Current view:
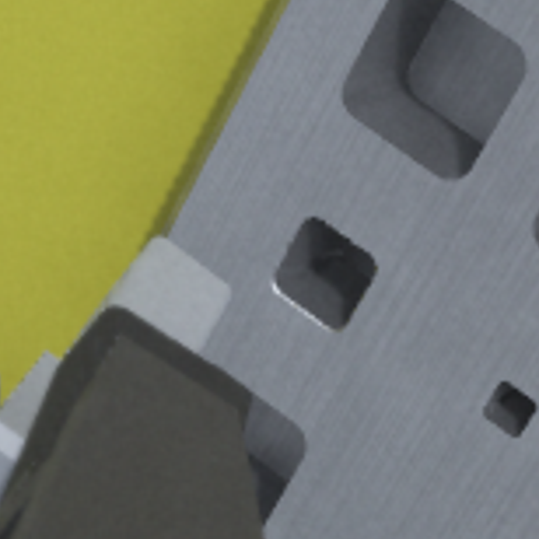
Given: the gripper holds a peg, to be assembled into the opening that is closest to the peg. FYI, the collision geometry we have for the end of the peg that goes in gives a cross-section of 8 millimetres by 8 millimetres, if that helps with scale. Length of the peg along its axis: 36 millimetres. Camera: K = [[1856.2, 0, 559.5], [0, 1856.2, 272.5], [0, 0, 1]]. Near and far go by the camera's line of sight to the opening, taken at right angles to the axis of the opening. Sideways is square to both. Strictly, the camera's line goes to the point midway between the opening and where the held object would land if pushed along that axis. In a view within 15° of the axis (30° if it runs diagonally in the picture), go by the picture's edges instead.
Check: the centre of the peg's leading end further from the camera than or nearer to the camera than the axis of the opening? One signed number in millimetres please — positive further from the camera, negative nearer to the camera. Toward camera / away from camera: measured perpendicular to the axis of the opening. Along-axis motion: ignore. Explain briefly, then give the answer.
Leading end at [169, 295], opening at [323, 274]
Gap along the axis ≈ 33.3 mm
Pushed straight in, it lands at [346, 224]
Its miss has a component of 41.2 px nearer to the camera
Scale that way ≈ 8.9 px/mm
Offset = 41.2 / 8.9 = 4.6 mm
Answer: -4.6

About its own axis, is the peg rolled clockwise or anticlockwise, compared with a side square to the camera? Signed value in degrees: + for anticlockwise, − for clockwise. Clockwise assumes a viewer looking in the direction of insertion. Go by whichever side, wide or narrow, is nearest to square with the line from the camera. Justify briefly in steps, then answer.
Across its leading end, its midline runs from [130, 265] to [209, 324]
Square to the camera, that would run from [127, 269] to [211, 321]
So it's rolled about 6° clockwise
Answer: -6

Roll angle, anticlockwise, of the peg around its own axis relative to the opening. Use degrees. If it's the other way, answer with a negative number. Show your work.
Across its leading end, its midline runs from [130, 265] to [209, 324]
Matched to the opening, that would run from [125, 272] to [213, 317]
So it's rolled about 11° clockwise
Answer: -11

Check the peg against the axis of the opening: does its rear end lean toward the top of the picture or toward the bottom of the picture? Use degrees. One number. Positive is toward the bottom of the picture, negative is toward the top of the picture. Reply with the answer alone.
17

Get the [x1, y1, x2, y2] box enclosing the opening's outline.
[268, 211, 380, 336]

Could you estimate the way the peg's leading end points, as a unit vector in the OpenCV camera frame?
[0.08, -0.41, 0.91]
